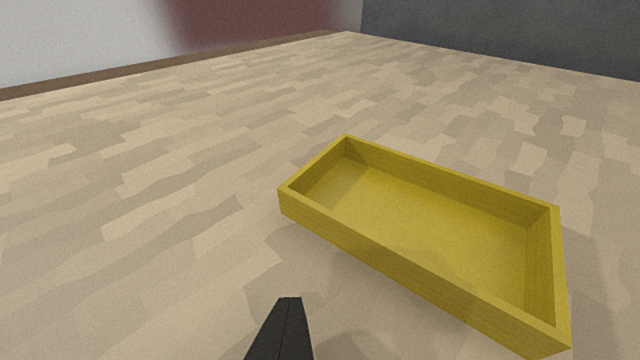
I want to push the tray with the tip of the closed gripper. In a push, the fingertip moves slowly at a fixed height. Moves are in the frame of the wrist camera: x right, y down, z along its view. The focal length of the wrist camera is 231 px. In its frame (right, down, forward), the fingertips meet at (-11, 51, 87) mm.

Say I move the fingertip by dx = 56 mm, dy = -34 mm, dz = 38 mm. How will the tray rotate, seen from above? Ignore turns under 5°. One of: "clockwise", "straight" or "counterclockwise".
straight

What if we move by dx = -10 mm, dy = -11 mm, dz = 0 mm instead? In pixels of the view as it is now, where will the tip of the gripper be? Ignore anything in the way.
(263, 283)

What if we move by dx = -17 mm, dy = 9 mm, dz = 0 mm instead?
(246, 336)

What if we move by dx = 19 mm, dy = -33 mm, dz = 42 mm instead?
(335, 212)
